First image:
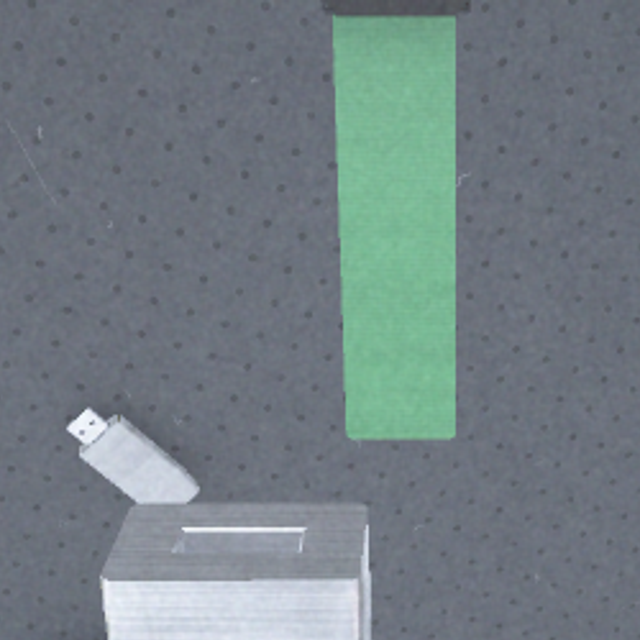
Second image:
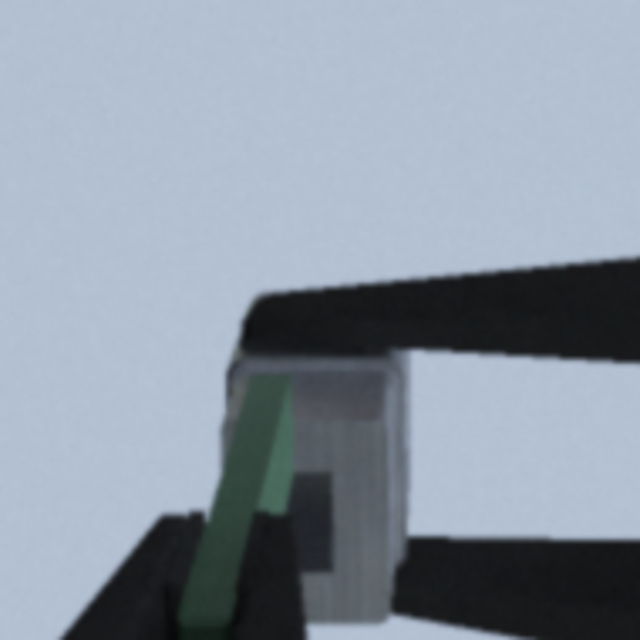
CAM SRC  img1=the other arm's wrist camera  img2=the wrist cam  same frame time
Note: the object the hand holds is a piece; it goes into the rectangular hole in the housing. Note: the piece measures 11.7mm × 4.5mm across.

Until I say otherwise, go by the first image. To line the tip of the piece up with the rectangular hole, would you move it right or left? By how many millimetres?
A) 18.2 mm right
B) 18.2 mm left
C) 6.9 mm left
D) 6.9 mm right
B

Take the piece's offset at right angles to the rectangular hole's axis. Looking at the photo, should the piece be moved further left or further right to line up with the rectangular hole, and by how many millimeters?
Further left, 18.2 mm

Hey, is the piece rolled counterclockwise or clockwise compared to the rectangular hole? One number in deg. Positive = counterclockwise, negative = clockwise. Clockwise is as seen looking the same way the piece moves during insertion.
0
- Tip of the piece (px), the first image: [401, 433]
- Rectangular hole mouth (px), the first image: [240, 539]
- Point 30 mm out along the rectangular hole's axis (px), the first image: [221, 272]
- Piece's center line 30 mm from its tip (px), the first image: [396, 150]
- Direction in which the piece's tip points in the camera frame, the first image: [0.00, 0.89, 0.46]
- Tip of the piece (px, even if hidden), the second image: [273, 420]
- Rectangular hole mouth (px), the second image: [306, 524]
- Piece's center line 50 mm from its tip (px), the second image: [224, 610]
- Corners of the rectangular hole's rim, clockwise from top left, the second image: [279, 474], [330, 474], [332, 573], [283, 573]
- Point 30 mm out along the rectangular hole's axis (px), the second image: [286, 632]
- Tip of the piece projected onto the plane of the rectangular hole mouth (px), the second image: [281, 387]
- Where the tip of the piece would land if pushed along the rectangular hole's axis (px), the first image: [402, 529]

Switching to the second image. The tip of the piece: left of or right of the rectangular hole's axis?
Left

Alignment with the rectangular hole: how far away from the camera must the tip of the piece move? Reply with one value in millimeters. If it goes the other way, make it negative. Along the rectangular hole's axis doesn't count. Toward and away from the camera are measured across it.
+17.0

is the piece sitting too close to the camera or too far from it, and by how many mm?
too close to the camera, 17.0 mm
